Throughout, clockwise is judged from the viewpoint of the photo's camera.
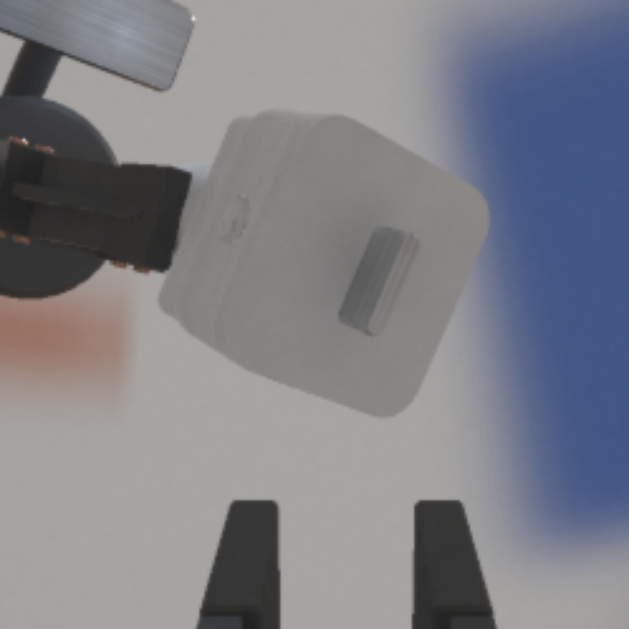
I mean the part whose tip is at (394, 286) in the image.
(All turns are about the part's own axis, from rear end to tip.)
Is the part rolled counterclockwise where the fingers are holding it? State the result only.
no

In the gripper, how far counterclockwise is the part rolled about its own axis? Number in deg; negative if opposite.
-7

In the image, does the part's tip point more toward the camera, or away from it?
toward
